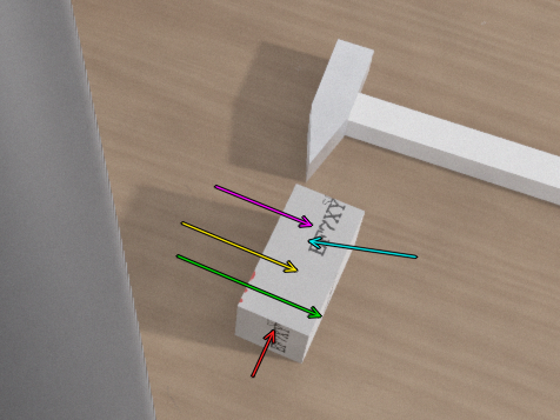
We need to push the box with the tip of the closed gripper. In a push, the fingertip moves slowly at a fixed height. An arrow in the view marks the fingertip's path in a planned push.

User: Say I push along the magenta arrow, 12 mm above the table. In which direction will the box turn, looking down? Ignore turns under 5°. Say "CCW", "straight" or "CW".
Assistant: CW
